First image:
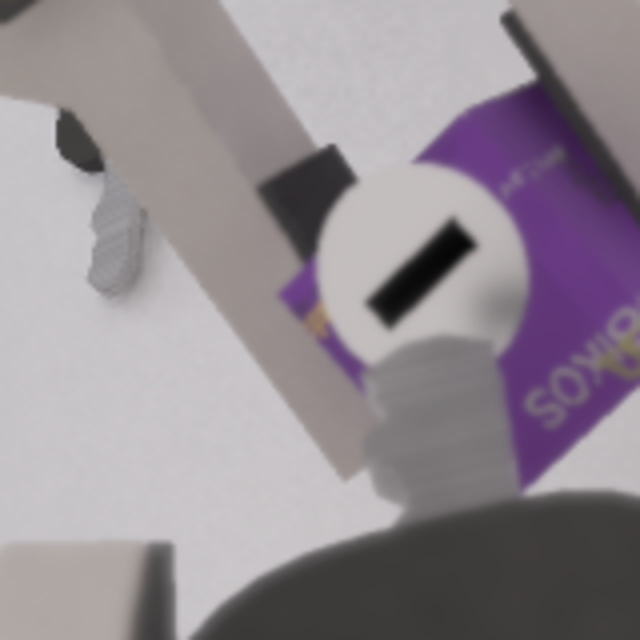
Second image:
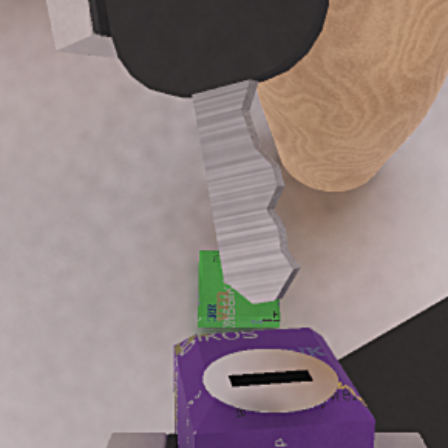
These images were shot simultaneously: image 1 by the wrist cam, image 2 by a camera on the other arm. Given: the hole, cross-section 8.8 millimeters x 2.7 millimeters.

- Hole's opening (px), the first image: [421, 274]
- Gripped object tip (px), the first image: [428, 355]
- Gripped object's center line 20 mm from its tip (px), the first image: [439, 506]
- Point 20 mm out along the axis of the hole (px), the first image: [310, 343]
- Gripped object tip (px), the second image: [267, 301]
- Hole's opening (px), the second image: [270, 378]
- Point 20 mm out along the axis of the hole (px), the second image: [273, 198]
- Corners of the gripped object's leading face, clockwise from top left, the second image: [253, 304], [261, 301], [282, 298], [274, 300]
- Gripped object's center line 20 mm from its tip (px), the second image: [236, 124]
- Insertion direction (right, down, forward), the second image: [-0.01, 0.97, 0.23]
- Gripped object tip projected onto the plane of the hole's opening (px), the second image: [266, 359]
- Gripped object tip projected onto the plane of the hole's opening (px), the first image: [462, 330]
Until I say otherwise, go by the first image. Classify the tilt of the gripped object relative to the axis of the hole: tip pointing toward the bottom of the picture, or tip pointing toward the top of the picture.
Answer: Up
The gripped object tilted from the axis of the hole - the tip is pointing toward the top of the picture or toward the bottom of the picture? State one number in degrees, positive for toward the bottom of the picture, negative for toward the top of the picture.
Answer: -9
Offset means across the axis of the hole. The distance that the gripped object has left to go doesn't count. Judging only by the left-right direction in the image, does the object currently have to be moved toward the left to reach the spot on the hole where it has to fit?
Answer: Yes
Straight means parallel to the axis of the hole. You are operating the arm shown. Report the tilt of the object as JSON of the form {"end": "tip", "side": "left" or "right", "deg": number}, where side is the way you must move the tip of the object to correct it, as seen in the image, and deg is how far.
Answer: {"end": "tip", "side": "right", "deg": 20}
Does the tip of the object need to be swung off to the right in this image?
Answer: Yes.
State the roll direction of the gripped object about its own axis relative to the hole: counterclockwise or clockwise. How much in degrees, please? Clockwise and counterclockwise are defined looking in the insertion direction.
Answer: 32° clockwise
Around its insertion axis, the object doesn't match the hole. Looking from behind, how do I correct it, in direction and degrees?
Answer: Counter-clockwise by 32°
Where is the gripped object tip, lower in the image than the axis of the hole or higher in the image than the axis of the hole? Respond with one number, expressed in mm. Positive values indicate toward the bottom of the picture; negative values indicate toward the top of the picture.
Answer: 4
